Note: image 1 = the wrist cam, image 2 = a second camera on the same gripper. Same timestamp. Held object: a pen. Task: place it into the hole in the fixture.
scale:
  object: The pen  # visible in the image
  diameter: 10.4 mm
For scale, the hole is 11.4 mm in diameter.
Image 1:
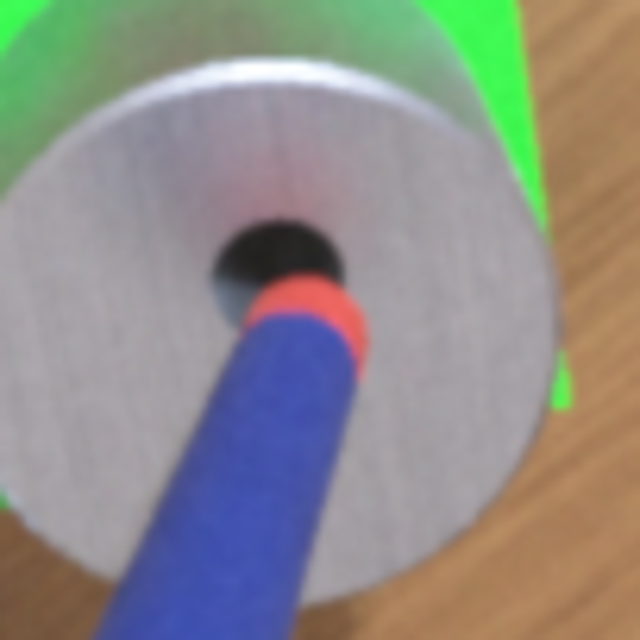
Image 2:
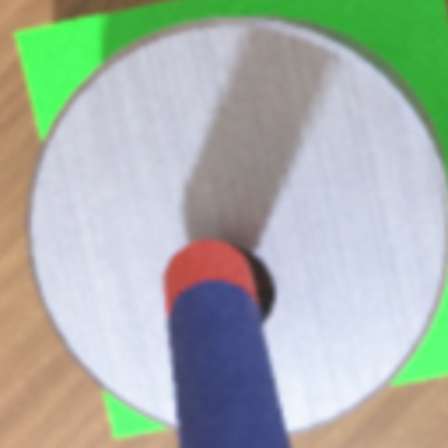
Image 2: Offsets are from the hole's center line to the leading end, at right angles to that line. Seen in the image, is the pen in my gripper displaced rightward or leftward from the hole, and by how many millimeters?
Leftward, 2 mm

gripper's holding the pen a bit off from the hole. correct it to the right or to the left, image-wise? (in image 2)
to the right

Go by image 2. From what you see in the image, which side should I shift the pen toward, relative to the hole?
The right

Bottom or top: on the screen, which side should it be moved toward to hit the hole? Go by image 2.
bottom

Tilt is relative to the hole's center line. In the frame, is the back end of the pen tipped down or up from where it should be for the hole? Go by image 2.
down

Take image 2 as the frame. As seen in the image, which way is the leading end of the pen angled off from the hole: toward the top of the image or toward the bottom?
top

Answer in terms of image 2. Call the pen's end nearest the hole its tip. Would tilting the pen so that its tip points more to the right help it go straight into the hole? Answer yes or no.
yes

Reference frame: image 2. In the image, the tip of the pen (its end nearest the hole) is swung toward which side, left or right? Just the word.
left

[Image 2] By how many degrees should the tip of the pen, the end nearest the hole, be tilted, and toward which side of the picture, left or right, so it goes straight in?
11° to the right
